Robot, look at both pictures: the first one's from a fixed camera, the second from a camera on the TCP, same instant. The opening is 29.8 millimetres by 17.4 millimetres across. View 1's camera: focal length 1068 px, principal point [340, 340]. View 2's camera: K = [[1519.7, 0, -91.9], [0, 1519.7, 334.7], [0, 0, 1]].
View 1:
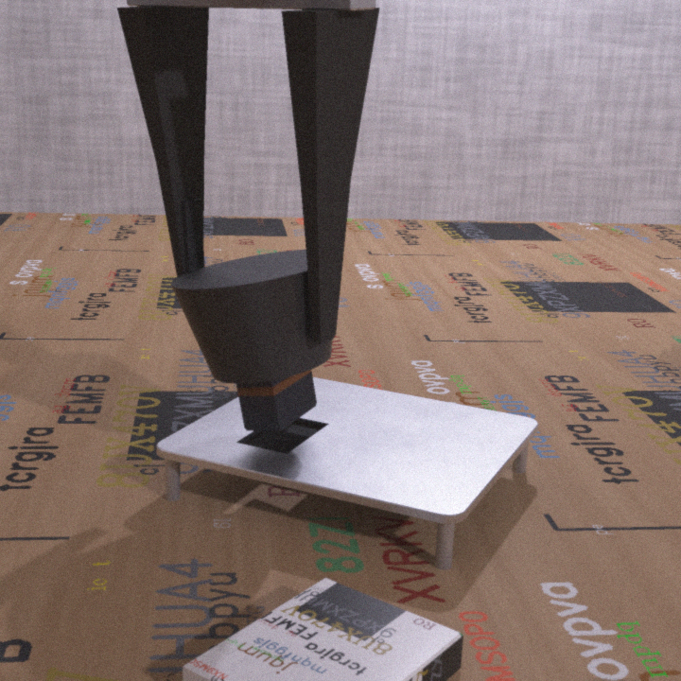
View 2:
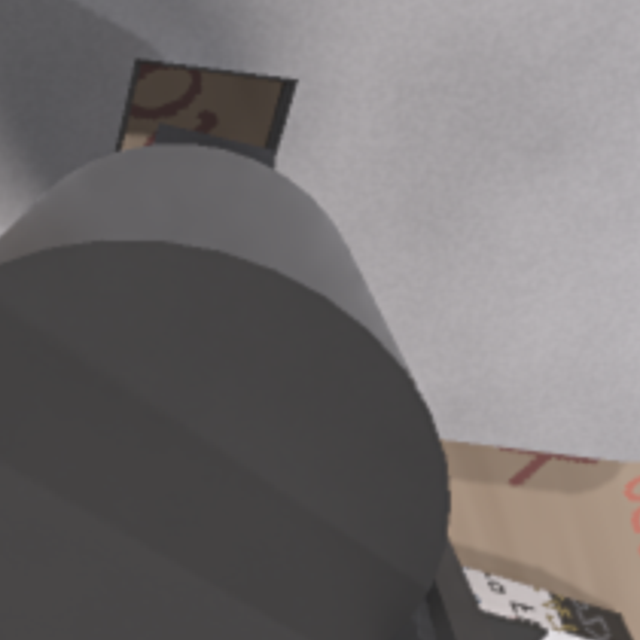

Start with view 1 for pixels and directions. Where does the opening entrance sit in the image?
[283, 432]
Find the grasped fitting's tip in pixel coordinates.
[282, 418]
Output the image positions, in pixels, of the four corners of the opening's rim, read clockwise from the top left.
[239, 442], [281, 415], [325, 424], [285, 452]
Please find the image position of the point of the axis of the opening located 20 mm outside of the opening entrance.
[285, 377]
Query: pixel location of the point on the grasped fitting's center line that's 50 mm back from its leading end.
[256, 274]
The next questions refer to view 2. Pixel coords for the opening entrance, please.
[186, 187]
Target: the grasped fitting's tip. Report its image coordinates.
[190, 226]
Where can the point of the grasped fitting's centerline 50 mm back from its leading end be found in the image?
[140, 491]
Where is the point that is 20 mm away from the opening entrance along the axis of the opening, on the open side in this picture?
[206, 273]
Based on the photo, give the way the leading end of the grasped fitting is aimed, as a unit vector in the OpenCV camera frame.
[0.24, -0.56, 0.79]
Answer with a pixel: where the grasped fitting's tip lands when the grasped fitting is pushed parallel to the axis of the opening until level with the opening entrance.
[185, 201]
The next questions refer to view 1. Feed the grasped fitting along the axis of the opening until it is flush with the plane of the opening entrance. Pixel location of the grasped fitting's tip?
[281, 434]
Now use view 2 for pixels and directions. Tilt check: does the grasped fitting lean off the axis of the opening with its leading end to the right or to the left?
right
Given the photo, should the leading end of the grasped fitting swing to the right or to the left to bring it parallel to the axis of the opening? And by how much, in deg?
left, 11.2°
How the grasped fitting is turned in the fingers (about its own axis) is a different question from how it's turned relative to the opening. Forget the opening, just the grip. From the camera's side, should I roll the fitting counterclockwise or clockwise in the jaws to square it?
clockwise
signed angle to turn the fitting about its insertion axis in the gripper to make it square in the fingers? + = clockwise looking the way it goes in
+13.5°
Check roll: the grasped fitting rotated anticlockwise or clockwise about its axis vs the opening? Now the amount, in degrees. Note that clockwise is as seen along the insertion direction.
clockwise, 1.4°
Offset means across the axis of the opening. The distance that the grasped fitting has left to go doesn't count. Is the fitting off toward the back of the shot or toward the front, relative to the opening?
Toward the back
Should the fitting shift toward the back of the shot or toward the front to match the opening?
Toward the front
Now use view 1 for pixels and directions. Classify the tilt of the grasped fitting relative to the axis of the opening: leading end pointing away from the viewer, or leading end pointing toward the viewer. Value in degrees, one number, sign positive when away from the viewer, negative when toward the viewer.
-3.4
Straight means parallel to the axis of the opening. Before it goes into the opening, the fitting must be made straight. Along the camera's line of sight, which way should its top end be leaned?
Toward the camera
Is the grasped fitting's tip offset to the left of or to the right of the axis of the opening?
left
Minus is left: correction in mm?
0.7 mm
